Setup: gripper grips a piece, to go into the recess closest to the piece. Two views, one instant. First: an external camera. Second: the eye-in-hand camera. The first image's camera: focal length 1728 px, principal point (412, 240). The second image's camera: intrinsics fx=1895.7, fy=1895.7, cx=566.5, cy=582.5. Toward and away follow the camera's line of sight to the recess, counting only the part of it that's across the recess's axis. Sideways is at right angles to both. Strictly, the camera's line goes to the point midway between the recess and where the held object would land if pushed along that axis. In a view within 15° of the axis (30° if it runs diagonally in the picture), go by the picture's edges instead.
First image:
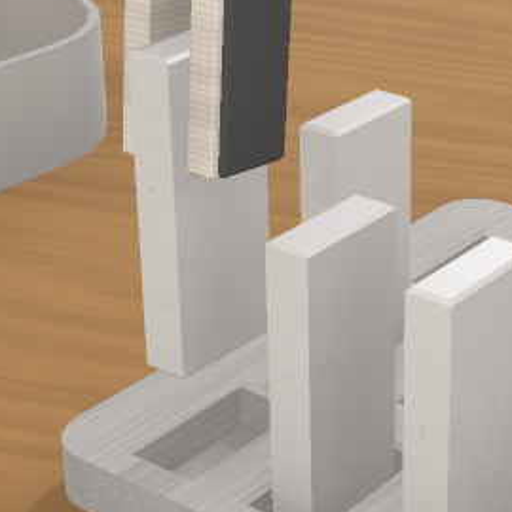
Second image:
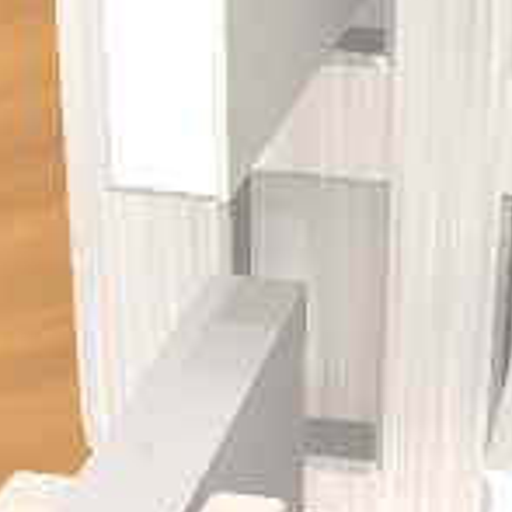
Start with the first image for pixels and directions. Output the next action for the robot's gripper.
It's lined up and straight, so slide it straight in.

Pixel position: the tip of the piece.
(210, 349)

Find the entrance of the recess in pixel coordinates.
(216, 426)

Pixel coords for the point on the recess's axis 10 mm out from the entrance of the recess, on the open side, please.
(214, 376)

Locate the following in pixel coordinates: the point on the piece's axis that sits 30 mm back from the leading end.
(203, 186)

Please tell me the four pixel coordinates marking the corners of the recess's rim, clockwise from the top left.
(130, 449), (239, 382), (299, 405), (191, 476)

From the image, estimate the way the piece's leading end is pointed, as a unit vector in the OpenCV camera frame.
[-0.01, 0.91, 0.43]

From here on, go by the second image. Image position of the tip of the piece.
(260, 393)

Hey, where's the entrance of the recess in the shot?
(302, 327)

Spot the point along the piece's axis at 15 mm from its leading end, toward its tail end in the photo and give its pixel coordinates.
(220, 472)

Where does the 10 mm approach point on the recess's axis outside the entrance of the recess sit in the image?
(280, 371)

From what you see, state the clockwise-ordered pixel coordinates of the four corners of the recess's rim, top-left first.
(227, 176), (379, 191), (372, 466), (232, 451)

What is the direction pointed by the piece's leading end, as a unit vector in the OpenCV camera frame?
[0.08, -0.51, 0.86]

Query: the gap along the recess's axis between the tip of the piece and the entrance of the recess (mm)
15 mm

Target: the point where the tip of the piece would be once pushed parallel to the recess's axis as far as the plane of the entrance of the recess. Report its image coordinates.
(295, 325)

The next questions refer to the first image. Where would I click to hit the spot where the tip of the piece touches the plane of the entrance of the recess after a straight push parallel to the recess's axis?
(214, 425)

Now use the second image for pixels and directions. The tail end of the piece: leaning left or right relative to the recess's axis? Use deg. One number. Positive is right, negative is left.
0

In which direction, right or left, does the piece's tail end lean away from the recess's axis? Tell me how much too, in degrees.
0°
